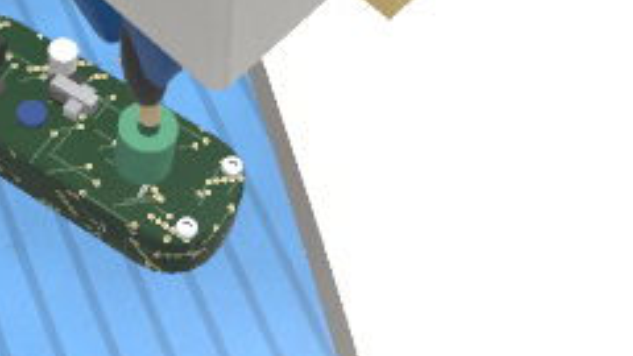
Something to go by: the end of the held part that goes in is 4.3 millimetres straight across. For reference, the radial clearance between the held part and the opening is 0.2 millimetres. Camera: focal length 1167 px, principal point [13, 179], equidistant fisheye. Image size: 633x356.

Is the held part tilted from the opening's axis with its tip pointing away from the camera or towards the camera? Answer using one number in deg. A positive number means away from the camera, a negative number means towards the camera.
12
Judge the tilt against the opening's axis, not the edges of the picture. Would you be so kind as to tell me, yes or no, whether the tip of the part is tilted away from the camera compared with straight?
Yes
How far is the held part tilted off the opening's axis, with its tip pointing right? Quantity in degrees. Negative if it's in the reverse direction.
5
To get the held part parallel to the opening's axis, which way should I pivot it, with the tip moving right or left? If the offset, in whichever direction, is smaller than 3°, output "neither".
Left
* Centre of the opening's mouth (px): [148, 126]
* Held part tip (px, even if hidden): [149, 117]
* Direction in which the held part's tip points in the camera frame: [0.14, 0.35, 0.93]
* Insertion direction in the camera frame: [0.01, 0.51, 0.86]
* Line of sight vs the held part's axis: 23°
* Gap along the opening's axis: 3.1 mm
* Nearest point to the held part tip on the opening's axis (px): [149, 117]
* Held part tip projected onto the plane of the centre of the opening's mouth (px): [148, 126]
